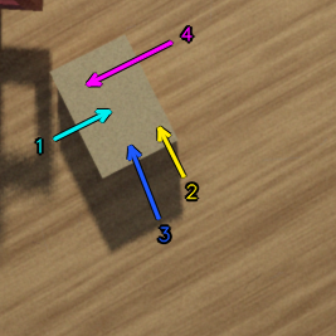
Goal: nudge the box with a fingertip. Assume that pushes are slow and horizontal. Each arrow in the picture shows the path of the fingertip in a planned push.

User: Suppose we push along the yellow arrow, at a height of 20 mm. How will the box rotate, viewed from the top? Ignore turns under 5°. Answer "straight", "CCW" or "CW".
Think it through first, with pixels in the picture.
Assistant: The push goes from (183, 176) to (159, 128).
In the picture, it goes mostly up.
The center of mass is at (115, 106).
The push's line passes right of the center of mass.
Pushing up, right of the center of mass, turns it counterclockwise.
Answer: CCW
